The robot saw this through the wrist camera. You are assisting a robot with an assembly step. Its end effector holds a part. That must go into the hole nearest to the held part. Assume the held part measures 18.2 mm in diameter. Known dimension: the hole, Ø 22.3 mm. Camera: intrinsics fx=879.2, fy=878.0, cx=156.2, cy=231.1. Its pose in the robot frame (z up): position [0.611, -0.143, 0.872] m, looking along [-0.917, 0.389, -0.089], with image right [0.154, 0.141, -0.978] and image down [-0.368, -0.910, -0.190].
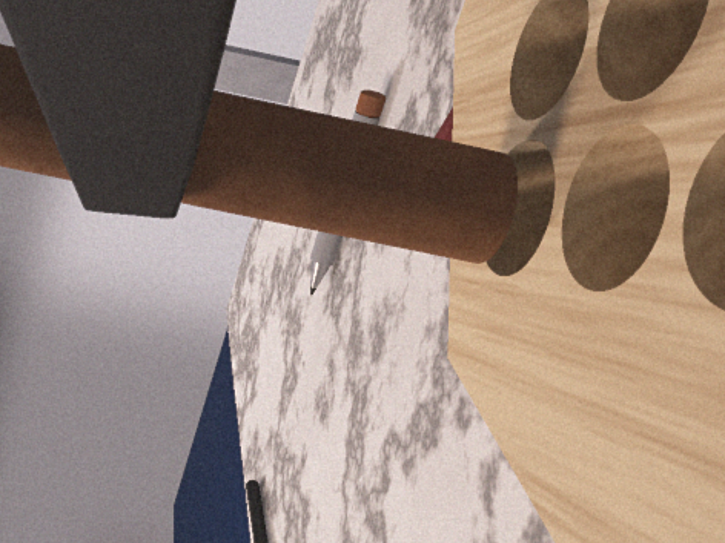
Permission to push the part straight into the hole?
Yes. It's lined up and straight, so guide it straight in.

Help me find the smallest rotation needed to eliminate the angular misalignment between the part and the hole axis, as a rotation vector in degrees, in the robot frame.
[0, 0, 0]

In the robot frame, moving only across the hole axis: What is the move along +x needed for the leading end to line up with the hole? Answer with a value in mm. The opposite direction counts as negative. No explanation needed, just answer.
1.5

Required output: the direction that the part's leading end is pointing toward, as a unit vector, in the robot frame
[0.00, -0.01, -1.00]

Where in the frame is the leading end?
(487,208)

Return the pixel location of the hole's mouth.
(515,207)

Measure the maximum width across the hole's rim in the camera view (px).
140 px

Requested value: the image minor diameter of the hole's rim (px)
67 px

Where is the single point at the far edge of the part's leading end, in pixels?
(464,203)

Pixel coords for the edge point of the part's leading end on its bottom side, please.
(474,262)

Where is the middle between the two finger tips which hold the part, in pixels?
(140,150)

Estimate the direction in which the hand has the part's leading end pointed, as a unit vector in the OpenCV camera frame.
[0.98, 0.20, 0.08]

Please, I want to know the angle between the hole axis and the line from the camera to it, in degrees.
63°

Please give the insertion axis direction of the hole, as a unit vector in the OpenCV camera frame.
[0.98, 0.19, 0.09]

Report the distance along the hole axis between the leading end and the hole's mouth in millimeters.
3.9 mm

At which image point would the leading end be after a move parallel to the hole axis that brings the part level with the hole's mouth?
(510,212)
